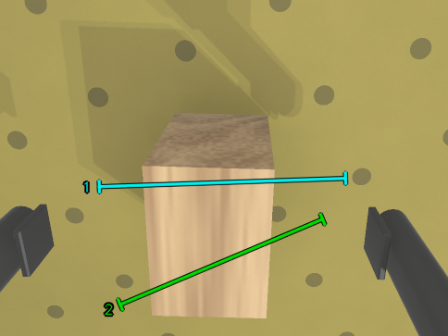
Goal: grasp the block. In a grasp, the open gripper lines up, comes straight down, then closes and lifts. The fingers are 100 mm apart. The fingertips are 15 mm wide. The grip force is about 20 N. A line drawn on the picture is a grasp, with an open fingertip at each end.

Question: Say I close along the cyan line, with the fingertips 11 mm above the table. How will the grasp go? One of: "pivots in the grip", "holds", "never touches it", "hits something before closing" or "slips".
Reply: holds
